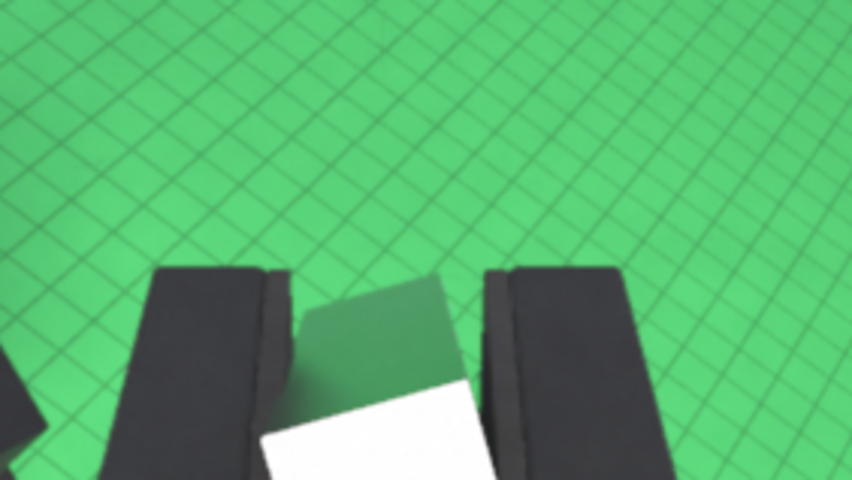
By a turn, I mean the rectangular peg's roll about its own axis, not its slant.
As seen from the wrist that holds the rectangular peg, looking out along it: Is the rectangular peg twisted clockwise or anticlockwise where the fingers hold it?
anticlockwise
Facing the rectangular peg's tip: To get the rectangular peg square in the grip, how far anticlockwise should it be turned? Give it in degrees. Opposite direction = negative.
16
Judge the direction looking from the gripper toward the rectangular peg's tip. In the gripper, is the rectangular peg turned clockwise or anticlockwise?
anticlockwise
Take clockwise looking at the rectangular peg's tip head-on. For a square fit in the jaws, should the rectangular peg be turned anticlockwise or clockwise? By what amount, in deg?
anticlockwise, 16°
